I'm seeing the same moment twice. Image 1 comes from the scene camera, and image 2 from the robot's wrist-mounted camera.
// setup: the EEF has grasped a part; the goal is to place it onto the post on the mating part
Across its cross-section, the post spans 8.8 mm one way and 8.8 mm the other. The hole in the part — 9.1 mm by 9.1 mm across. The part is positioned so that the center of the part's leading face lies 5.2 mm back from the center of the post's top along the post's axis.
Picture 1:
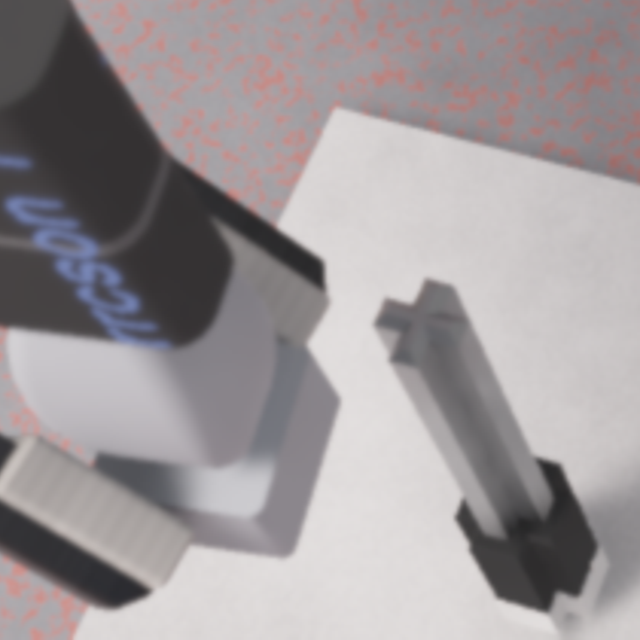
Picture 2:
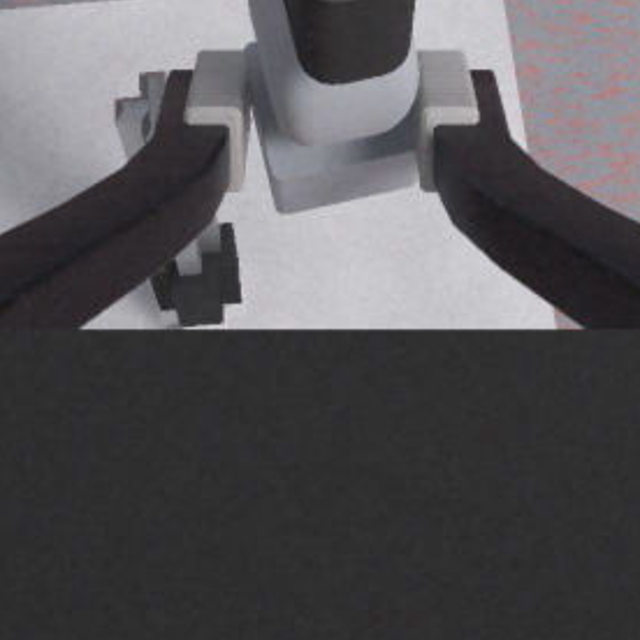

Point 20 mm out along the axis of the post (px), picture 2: (132, 23)
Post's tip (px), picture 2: (153, 103)
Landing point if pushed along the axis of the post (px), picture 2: (331, 154)
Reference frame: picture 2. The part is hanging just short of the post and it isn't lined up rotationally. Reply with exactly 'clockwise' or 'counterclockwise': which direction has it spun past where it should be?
counterclockwise
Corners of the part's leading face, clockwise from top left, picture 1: (183, 372), (345, 394), (294, 561), (125, 537)
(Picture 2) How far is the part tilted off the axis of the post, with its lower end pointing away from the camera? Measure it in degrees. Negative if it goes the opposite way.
0
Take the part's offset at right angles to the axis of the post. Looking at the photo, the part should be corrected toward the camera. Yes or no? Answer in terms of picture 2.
No
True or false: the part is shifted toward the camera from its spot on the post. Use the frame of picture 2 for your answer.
True
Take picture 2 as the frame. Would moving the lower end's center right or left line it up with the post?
Left
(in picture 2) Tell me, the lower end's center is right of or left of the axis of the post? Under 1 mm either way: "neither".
Right
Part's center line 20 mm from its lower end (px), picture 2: (332, 57)
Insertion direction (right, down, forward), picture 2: [0.00, 0.41, 0.91]
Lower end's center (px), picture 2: (331, 135)
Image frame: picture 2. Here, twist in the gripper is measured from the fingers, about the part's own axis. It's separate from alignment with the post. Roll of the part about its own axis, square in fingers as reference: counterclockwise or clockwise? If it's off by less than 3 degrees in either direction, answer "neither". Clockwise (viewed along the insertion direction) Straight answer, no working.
Counterclockwise
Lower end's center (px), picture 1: (237, 464)
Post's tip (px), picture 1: (418, 317)
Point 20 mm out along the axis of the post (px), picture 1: (369, 220)
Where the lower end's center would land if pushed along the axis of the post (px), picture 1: (253, 485)
